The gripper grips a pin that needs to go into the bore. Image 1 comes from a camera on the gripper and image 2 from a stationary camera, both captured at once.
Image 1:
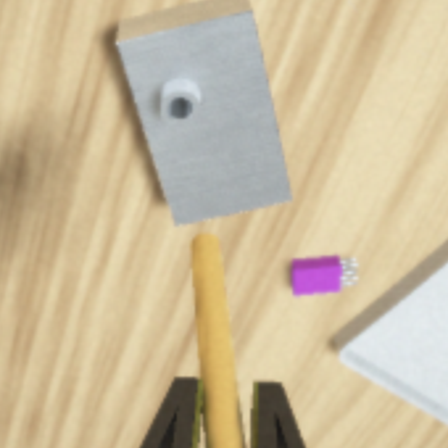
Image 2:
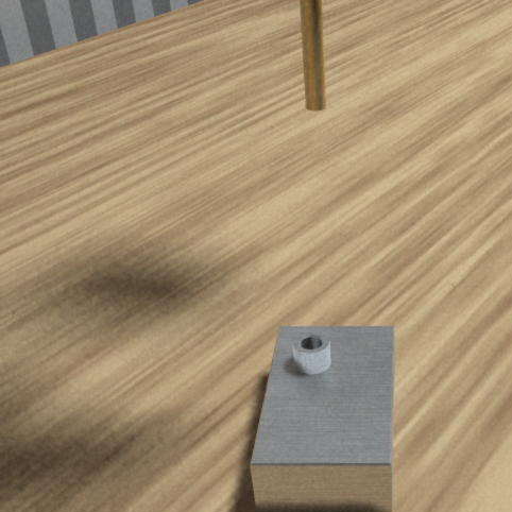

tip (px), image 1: (205, 244)
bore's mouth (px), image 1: (180, 109)
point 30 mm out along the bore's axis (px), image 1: (183, 156)
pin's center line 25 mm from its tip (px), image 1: (213, 326)
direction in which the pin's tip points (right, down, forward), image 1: [-0.05, -0.54, 0.84]
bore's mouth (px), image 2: (311, 341)
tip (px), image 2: (315, 107)
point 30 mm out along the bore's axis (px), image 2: (305, 272)
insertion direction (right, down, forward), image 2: [-0.02, 0.81, 0.58]
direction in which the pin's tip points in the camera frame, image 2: [-0.03, 0.81, 0.58]
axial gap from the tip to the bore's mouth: 0.0858 m
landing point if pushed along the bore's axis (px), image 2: (329, 326)
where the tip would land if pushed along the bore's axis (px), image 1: (191, 78)

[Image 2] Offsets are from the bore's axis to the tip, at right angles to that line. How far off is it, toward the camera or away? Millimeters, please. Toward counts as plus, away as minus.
-8.9 mm

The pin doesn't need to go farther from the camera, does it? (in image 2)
No, it doesn't.

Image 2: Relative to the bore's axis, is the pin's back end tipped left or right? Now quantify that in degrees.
1 degree right

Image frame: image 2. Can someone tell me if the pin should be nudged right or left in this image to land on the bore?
It should be nudged left.

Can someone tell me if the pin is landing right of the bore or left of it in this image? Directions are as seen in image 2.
It's landing right of it.
